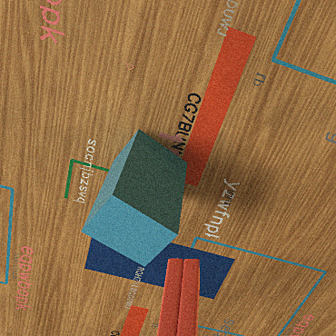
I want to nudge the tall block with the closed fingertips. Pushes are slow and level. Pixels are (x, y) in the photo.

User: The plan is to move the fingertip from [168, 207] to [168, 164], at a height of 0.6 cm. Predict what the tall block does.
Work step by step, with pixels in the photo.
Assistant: In the photo, it goes mostly up.
The center of mass is at [141, 192]. Projected to the push's height, it's at [149, 165].
The push's line passes right of the center of mass.
Pushing up, right of the center of mass, turns it counterclockwise.
Answer: It slides, and turns counterclockwise by about 30° (seen from above).
